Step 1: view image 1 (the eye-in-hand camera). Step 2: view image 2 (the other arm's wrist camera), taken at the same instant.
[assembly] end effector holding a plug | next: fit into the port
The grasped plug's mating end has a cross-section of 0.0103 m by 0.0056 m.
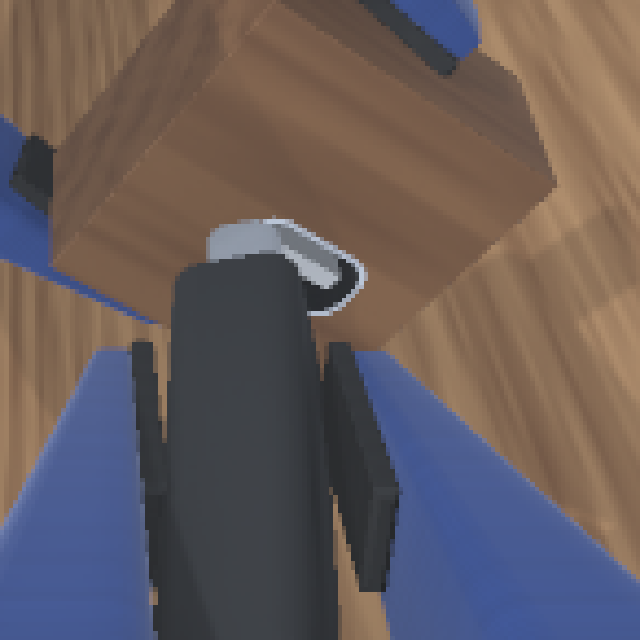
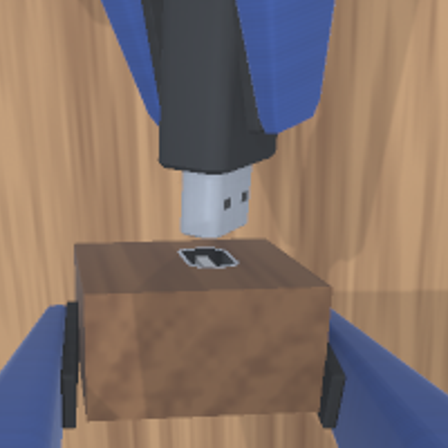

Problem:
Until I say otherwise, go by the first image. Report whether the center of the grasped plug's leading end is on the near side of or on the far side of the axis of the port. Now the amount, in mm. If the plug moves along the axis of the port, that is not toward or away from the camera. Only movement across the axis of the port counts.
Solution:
Near side, 4 mm
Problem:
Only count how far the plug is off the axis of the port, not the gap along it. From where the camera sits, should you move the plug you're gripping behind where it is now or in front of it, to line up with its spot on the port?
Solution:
Behind
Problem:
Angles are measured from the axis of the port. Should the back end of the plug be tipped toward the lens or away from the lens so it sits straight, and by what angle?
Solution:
Away from the lens, 3.5°
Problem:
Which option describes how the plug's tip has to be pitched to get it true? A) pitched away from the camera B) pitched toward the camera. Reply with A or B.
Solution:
B
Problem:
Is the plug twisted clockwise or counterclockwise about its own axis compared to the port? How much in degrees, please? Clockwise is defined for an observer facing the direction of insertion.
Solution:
Clockwise, 40.7°
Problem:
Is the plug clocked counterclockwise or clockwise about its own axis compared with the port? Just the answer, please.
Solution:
Clockwise
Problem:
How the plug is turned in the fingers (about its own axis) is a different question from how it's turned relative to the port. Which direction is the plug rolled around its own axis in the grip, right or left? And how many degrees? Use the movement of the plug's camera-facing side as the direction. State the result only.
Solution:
Left, 15.8°
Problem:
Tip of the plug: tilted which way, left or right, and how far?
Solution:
3.9° to the right
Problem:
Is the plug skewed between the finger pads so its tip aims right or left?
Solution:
Right
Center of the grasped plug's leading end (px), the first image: [251, 274]
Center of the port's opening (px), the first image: [296, 268]
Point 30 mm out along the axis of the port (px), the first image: [340, 544]
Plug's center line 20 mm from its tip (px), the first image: [252, 447]
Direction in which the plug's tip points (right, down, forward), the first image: [0.09, -0.68, 0.73]
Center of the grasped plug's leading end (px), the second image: [214, 227]
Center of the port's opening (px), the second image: [207, 257]
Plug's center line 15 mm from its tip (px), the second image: [222, 105]
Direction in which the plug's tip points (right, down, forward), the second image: [0.00, 0.90, 0.43]
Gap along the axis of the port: 5 mm
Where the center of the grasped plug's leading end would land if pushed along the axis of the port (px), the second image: [212, 267]
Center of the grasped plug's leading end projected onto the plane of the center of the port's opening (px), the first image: [246, 233]
